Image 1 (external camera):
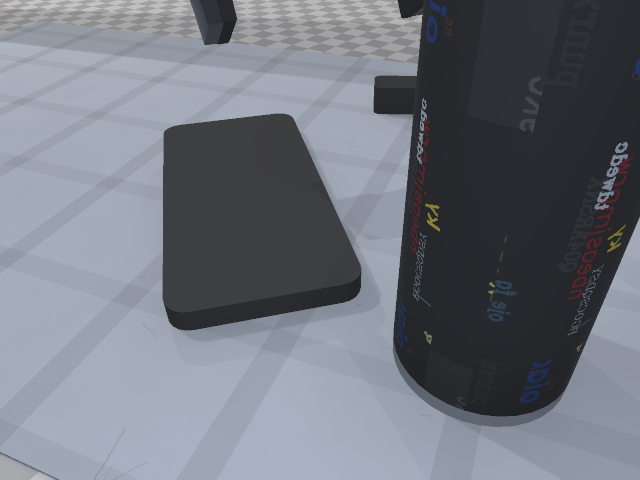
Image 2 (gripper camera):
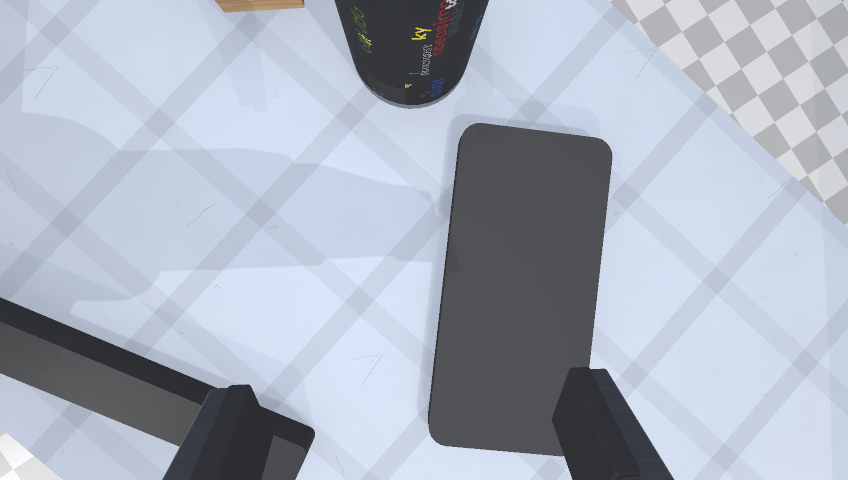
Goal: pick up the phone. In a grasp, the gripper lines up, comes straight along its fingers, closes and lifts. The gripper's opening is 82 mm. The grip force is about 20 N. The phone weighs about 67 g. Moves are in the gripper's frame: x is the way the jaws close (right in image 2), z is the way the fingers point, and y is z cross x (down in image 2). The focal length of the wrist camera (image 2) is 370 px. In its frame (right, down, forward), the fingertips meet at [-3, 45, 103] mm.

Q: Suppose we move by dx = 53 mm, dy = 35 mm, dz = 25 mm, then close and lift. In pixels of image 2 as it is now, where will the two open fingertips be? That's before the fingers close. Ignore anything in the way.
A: [445, 391] and [651, 380]

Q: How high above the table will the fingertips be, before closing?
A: 27 mm

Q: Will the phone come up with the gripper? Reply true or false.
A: false
